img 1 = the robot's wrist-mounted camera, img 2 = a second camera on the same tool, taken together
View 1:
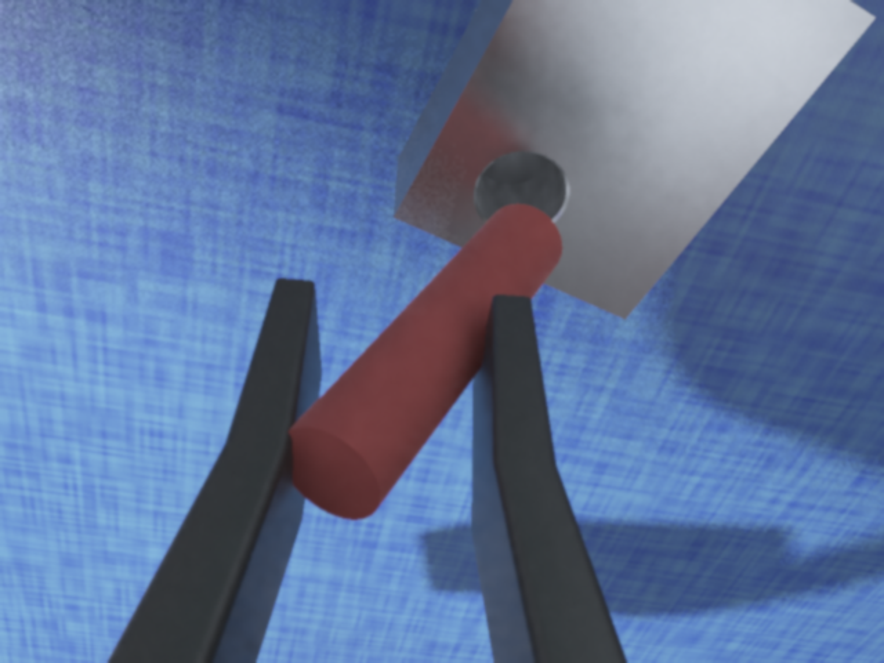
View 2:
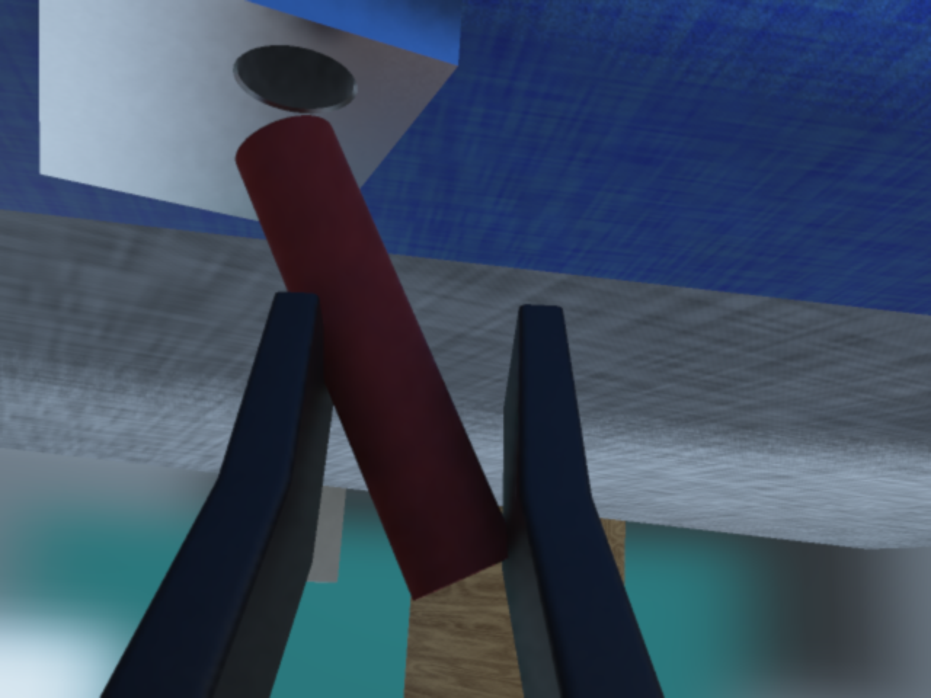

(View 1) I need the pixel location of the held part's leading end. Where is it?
(523, 241)
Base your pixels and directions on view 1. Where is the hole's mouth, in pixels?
(521, 195)
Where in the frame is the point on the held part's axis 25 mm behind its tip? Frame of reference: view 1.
(447, 333)
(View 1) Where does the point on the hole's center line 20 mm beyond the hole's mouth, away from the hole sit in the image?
(534, 270)
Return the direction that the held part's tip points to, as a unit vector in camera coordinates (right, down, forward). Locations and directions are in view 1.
[0.44, -0.52, 0.73]
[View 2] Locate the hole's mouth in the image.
(295, 81)
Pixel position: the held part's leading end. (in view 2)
(284, 146)
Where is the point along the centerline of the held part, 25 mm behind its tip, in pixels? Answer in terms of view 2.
(368, 344)
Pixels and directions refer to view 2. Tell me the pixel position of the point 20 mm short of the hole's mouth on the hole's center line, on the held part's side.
(276, 239)
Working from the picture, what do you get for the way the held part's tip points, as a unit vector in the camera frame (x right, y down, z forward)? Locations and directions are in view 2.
[-0.40, -0.89, 0.23]
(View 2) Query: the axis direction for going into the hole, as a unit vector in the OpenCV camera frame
[0.06, -0.96, 0.28]
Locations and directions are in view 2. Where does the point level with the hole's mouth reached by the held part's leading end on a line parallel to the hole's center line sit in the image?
(294, 71)
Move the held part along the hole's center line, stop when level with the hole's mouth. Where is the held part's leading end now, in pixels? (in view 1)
(518, 207)
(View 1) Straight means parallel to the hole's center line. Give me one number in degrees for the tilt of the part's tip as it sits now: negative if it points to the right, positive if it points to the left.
-25.5°
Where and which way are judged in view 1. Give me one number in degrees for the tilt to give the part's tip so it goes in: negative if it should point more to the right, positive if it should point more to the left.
+25.5°
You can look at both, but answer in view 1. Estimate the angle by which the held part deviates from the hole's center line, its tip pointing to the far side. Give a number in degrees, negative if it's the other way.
8.6
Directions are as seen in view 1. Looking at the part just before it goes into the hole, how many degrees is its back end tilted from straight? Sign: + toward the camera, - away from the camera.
+8.6°
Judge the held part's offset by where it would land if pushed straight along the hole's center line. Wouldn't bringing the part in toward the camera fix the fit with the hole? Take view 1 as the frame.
Yes
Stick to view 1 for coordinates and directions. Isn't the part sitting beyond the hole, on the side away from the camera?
Yes
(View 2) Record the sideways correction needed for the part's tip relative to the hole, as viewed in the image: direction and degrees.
Right, 26.2°
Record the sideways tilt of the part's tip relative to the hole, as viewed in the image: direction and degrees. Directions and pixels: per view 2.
Left, 26.2°
